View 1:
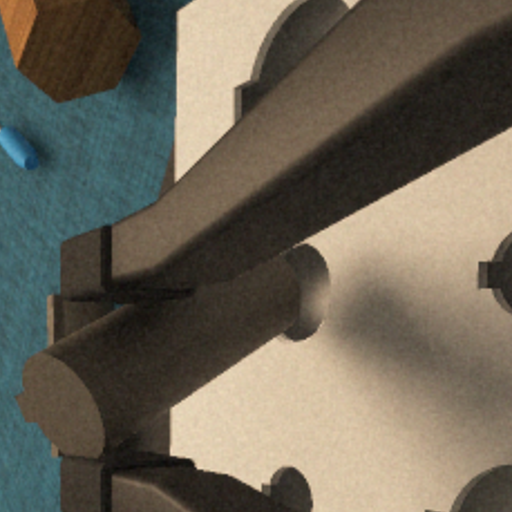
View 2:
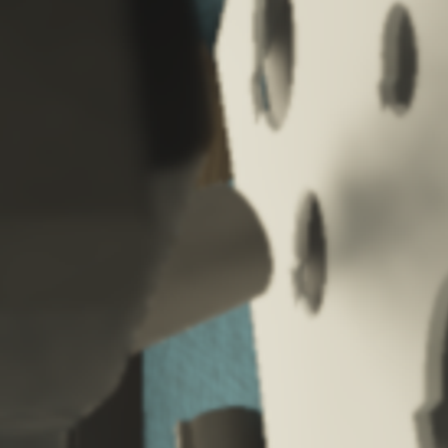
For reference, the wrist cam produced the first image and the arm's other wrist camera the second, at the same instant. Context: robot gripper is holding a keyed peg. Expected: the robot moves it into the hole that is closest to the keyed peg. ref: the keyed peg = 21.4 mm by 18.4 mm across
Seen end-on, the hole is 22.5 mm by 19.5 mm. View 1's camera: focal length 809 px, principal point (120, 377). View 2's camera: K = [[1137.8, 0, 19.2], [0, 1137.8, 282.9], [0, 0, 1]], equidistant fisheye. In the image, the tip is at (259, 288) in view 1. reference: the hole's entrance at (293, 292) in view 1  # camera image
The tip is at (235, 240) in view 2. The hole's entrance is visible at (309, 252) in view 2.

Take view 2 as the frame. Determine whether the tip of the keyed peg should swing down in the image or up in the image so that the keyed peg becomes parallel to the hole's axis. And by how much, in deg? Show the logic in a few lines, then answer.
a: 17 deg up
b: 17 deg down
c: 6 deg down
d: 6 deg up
Tip at (235, 240)
10 mm back along its center line: (181, 263)
If it were straight, that would be at (169, 243)
The difference has a component of 20.6 px down in the image
At about 6.81 px/mm, that's 20.6 / 6.81 = 3.0 mm
Its back end leans asin(3.0 / 10) = 17° that way, so its tip points up in the image
So: b
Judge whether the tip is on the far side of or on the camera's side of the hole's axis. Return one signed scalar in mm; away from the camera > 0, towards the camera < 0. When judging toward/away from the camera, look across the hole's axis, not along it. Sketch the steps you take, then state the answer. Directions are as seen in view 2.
View 2: tip at (235, 240), hole at (309, 252)
View 1: tip at (259, 288), hole at (293, 292)
Let g be the gap along the axis, d the offset away from view 2's camera, and s the offset downward in view 2
s ≈ -2.1 mm
In view 2 it looks 11.0 mm out along the axis: 0.97 g + 0.25 d = 11.0
In view 1 it looks 6.4 mm out along the axis: 0.77 g + 0.6 d + 0.22 s = 6.4
Solving: g = 12.5 mm, d = -4.7 mm
So: -4.7
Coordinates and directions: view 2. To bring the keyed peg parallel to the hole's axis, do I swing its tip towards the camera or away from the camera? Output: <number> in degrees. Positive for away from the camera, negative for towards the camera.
-22
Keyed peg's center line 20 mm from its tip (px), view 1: (188, 331)
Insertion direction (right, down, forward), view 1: [0.88, 0.00, 0.47]
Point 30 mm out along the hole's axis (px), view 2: (117, 259)
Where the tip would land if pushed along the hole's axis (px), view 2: (316, 238)
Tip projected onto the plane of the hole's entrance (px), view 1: (311, 291)
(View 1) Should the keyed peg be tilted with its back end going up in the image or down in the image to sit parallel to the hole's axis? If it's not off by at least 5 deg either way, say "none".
Up
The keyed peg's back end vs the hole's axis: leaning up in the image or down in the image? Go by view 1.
Down
